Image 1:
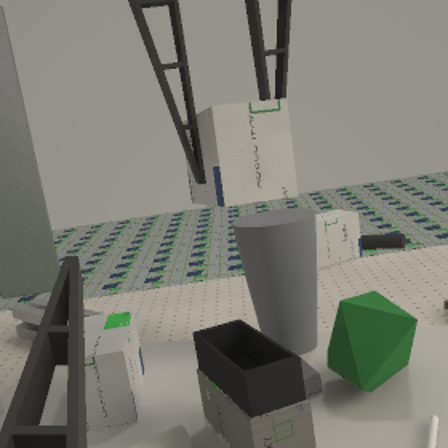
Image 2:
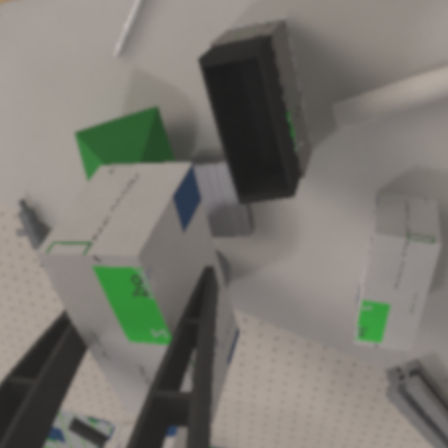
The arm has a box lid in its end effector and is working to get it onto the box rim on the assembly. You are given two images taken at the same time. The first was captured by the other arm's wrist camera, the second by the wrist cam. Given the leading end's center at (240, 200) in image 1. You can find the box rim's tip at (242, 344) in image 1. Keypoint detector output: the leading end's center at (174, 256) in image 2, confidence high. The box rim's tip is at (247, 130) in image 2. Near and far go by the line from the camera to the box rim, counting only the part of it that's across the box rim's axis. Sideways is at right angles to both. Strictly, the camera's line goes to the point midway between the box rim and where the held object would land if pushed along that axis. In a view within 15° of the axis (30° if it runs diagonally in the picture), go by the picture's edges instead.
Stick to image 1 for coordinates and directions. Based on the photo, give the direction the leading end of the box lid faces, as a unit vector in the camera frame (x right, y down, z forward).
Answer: [0.13, 0.98, 0.13]
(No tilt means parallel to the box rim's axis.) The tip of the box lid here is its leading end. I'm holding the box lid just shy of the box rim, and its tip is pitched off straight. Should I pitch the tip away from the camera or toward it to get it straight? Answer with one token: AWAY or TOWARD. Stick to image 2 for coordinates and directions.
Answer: AWAY
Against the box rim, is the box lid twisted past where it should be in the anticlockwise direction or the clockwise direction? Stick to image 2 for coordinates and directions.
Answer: clockwise
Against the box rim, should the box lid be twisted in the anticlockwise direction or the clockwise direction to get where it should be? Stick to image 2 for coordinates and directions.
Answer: anticlockwise
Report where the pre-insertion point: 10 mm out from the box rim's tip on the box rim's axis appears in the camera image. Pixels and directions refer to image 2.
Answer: (240, 142)
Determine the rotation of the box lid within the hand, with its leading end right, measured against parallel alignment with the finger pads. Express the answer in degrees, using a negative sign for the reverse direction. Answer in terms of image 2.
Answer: 3
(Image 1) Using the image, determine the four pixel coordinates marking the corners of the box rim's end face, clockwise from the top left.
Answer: (192, 332), (240, 318), (300, 357), (244, 375)
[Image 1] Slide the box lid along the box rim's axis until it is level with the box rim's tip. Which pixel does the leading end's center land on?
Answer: (259, 326)
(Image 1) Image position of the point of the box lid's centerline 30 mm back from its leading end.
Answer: (230, 123)
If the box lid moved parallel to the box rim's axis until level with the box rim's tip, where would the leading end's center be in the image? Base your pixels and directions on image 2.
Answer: (222, 170)
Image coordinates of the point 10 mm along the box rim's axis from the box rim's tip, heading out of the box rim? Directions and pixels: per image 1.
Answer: (238, 319)
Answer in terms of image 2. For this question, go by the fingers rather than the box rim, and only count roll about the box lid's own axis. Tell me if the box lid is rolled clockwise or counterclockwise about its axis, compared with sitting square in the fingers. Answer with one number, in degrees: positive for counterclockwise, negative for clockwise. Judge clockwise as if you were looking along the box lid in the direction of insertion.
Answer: 0
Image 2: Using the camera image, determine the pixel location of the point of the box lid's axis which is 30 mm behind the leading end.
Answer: (137, 336)
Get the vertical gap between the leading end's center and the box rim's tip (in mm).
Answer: 53 mm
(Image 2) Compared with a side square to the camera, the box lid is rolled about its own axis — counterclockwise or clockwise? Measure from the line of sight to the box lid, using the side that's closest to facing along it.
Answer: Counterclockwise
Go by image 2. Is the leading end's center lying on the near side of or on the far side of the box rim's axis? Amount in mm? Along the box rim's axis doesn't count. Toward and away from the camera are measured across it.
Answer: Far side, 19 mm
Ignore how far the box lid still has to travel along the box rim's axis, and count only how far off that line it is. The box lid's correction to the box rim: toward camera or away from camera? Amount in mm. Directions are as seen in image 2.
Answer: Toward camera, 19 mm.
